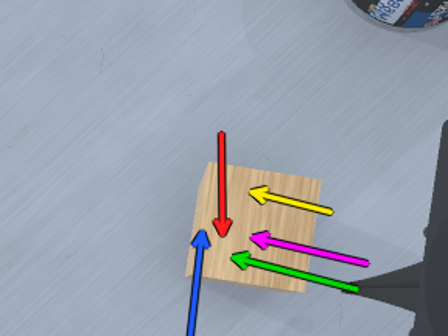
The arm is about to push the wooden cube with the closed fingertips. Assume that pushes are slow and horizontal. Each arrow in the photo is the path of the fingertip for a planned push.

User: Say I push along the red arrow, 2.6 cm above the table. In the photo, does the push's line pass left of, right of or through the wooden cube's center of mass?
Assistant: Left of it

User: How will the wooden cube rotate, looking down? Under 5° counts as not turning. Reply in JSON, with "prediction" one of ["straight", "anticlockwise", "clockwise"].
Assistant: {"prediction": "anticlockwise"}
